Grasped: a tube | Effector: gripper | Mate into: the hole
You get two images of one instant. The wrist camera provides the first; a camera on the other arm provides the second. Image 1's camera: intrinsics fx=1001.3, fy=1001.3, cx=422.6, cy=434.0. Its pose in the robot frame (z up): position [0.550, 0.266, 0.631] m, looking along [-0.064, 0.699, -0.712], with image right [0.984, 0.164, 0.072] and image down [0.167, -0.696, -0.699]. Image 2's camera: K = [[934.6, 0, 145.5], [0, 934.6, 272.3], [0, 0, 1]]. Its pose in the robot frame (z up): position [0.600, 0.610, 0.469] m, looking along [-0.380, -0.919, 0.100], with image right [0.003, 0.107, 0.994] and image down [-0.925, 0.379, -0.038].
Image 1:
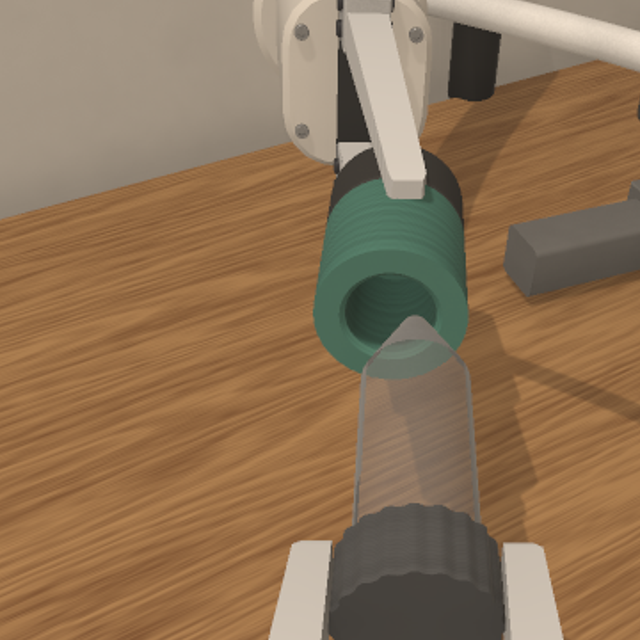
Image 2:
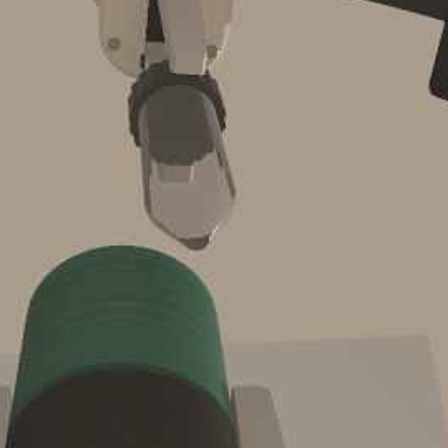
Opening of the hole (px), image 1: (390, 317)
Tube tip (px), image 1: (415, 326)
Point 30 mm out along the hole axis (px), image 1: (386, 396)
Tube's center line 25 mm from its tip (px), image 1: (415, 403)
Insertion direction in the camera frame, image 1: [0.01, -0.65, 0.76]
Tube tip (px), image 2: (196, 240)
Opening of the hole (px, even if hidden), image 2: (122, 328)
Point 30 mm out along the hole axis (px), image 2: (122, 250)
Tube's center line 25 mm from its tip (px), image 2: (188, 187)
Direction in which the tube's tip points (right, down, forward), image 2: [0.03, 0.53, -0.85]
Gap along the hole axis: 25.9 mm
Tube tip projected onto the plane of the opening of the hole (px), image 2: (205, 307)
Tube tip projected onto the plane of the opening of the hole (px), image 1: (416, 260)

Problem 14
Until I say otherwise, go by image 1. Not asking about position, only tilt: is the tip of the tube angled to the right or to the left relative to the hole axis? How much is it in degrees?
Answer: 1° left

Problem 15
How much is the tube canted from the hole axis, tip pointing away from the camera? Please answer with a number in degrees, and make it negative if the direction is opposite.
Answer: -1

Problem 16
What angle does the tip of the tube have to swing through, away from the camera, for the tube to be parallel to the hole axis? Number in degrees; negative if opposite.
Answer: 1

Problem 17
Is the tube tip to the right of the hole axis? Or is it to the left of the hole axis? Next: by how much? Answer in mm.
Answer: 5.5 mm right

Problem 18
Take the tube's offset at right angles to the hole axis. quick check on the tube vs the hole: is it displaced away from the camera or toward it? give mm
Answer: toward the camera, 15.6 mm

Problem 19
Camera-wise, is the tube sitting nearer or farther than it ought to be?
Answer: nearer
